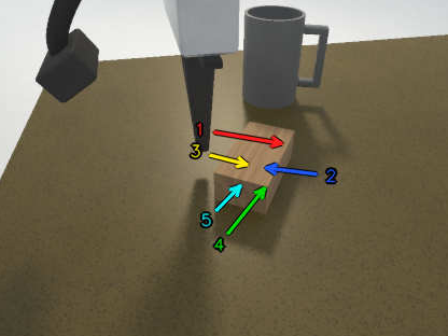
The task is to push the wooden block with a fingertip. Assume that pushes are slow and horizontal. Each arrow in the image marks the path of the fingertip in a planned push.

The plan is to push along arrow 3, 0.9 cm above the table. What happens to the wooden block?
It slides along with almost no turn.
